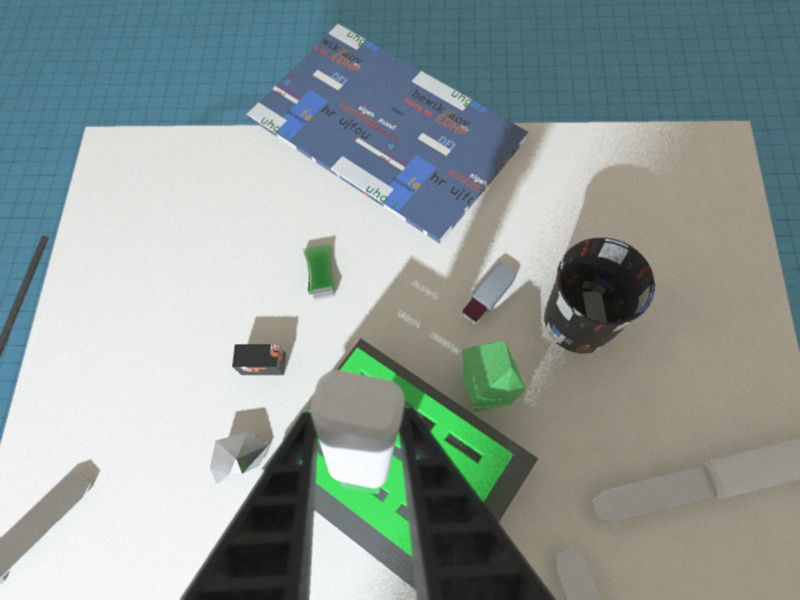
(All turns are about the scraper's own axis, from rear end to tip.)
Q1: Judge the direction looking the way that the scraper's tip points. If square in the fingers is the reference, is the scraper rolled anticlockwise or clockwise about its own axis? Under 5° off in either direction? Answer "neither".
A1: clockwise

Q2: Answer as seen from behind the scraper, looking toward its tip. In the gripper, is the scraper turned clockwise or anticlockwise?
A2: clockwise

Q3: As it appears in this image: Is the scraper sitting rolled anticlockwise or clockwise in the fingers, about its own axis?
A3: clockwise
